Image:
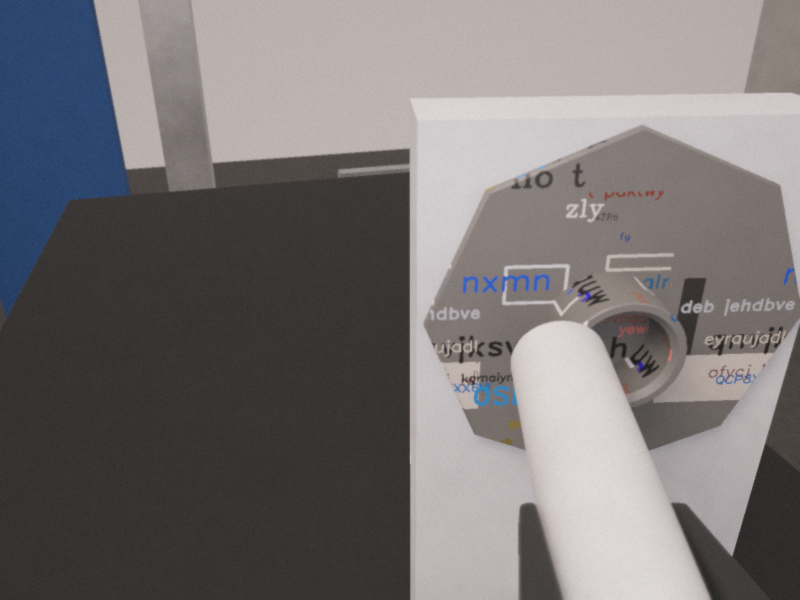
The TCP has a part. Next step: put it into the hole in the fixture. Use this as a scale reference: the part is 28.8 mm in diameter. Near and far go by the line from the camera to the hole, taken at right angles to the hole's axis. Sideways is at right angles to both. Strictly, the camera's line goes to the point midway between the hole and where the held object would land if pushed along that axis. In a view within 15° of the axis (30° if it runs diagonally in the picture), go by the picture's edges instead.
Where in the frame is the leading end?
(558, 361)
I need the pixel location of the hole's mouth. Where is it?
(625, 359)
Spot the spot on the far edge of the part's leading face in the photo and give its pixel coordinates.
(578, 395)
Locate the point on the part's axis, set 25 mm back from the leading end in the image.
(573, 413)
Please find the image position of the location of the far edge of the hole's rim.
(643, 392)
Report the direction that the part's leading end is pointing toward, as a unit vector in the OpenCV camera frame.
[0.04, -0.48, 0.88]
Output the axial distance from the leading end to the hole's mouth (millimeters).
4.1
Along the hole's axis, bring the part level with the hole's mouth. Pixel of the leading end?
(555, 355)
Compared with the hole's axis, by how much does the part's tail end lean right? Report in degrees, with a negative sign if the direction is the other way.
-6
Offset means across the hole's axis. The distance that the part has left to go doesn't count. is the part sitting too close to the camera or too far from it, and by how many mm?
too close to the camera, 13.7 mm
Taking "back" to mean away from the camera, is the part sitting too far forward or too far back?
too far forward
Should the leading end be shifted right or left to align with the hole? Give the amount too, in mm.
17.9 mm right
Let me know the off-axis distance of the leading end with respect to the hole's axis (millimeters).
22.5
